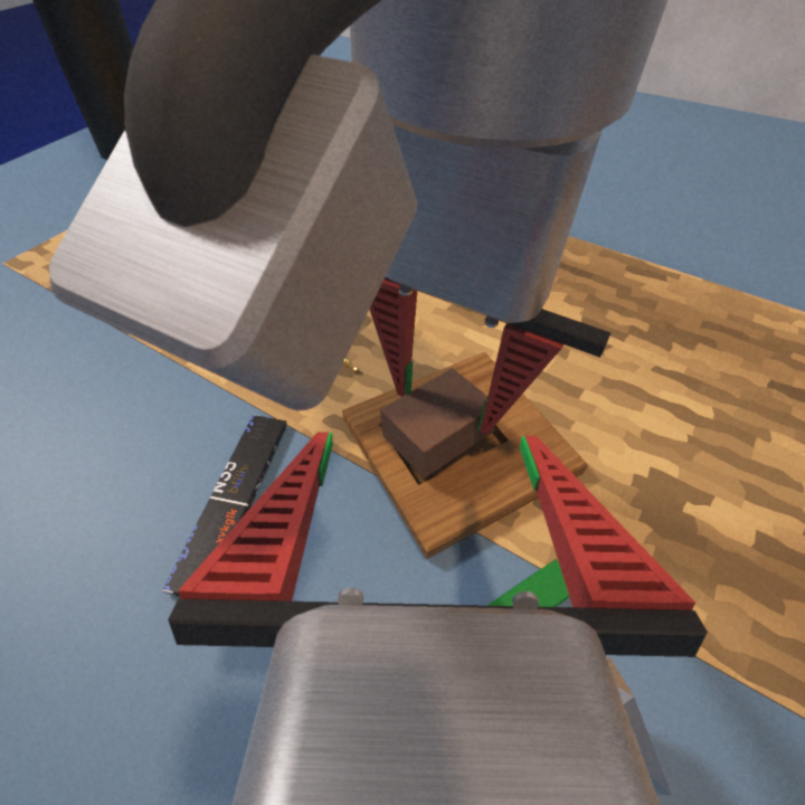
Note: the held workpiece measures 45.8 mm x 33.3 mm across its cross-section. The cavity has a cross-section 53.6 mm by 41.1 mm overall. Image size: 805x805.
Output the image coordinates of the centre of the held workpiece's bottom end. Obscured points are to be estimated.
(438, 433)
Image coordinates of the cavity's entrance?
(443, 432)
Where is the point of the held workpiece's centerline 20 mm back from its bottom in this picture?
(439, 407)
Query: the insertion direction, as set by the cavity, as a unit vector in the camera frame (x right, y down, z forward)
[-0.01, 0.63, 0.78]
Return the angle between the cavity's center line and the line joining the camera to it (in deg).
36 deg
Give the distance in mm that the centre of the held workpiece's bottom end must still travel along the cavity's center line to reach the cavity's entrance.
3.0 mm
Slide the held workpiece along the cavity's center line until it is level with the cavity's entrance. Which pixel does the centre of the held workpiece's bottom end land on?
(437, 437)
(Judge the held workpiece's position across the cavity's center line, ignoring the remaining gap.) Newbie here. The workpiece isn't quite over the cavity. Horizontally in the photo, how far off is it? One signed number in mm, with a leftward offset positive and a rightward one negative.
+2.3 mm
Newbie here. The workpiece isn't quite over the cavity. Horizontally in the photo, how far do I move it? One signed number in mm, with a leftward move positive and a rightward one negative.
-2.3 mm
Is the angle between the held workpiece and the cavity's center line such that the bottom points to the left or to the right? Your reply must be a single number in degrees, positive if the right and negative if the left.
3
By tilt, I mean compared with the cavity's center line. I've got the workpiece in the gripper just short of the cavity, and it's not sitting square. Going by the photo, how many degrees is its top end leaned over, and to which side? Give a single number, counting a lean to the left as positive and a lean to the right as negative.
3°
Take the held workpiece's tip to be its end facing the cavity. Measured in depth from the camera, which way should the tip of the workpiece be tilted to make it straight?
Away from the camera
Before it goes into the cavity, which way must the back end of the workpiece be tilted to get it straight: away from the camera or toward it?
The back end must be tilted 4° toward the camera.
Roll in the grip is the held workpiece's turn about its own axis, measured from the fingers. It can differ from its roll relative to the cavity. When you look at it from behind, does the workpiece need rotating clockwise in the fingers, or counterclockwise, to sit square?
counterclockwise
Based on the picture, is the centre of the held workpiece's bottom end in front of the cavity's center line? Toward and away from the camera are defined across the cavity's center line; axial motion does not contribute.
Yes
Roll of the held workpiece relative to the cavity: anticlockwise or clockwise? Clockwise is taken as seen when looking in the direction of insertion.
Anticlockwise
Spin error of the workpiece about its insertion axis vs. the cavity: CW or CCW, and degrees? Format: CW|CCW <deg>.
CCW 9
